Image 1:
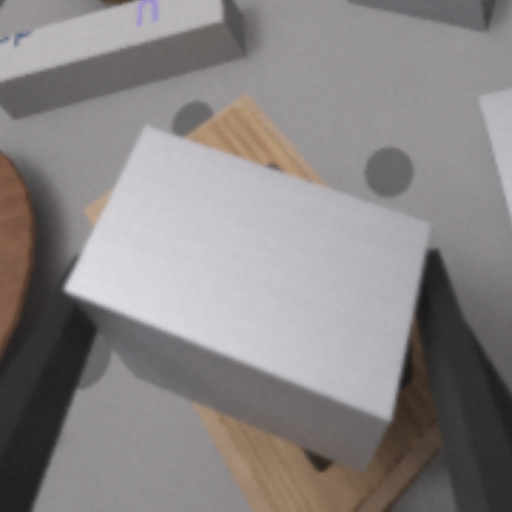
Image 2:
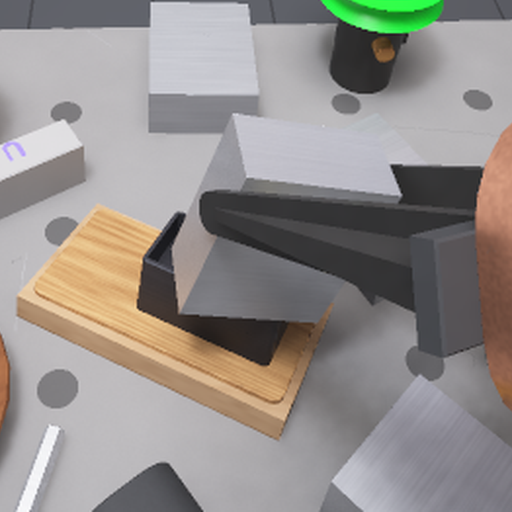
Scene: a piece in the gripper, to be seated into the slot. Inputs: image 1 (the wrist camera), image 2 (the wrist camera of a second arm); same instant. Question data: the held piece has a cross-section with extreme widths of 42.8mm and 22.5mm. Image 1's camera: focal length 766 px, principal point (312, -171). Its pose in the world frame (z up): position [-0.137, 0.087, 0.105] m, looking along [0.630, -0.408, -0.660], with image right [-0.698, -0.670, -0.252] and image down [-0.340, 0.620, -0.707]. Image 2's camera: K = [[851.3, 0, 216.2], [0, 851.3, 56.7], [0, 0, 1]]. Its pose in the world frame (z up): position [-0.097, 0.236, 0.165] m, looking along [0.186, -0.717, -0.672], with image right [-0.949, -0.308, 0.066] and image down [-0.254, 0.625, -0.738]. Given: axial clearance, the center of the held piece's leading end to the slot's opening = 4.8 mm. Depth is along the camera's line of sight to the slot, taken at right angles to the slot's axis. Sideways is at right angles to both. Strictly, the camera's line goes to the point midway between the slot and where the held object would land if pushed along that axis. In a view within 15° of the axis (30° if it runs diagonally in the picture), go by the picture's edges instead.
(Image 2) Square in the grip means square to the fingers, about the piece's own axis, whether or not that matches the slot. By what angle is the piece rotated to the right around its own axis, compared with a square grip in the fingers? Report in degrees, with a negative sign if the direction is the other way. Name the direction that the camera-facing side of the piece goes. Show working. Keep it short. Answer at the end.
Across its leading end, its midline runs from (175, 280) to (309, 290)
Square in the fingers, that would run from (181, 301) to (300, 271)
So it's rolled about 19° to the left
Answer: -19
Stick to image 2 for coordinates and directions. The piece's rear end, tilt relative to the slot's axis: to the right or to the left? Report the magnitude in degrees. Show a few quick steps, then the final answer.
Leading end at (243, 285)
50 mm back along its center line: (306, 172)
If it were straight, that would be at (274, 154)
The difference has a component of 35.2 px to the right
At about 3.8 px/mm, that's 35.2 / 3.8 = 9.3 mm
Its rear end leans asin(9.3 / 50) = 11° that way, so its leading end points to the left
Answer: right, 11°
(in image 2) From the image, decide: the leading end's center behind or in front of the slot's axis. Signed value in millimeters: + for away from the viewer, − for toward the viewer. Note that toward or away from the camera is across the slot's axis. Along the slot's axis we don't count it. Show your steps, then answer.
Image 2: leading end at (243, 285), slot at (225, 260)
Image 1: leading end at (268, 351), slot at (287, 278)
Let g be the gap along the axis, d the offset away from image 2's camera, and s the offset to the right in image 2
s ≈ 7.0 mm
In image 2 it looks -5.8 mm out along the axis: 0.71 g + 0.71 d - 0.01 s = -5.8
In image 1 it looks -6.8 mm across the axis (right is positive): 0.83 d + 0.56 s = -6.8
Solving: g = 4.8 mm, d = -12.9 mm
Answer: -12.9
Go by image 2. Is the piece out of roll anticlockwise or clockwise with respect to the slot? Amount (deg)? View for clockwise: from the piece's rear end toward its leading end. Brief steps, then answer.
Across its leading end, its midline runs from (175, 280) to (309, 290)
Matched to the slot, that would run from (182, 248) to (307, 323)
So it's rolled about 33° anticlockwise
Answer: anticlockwise, 33°
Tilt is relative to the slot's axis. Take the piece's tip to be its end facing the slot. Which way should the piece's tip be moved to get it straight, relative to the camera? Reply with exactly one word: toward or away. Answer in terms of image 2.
toward
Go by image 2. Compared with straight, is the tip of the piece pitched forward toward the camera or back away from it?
The tip is pitched back away from the camera.
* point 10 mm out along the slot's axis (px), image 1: (281, 255)
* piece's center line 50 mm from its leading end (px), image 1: (255, 270)
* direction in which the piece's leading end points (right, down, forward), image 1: [-0.01, 0.70, 0.71]
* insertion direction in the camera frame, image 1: [0.10, 0.80, 0.58]
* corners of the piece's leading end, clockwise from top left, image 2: (171, 248), (301, 260), (317, 323), (179, 313)
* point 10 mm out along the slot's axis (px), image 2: (230, 237)
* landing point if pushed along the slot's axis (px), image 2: (241, 296)
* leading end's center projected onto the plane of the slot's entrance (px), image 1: (271, 361)
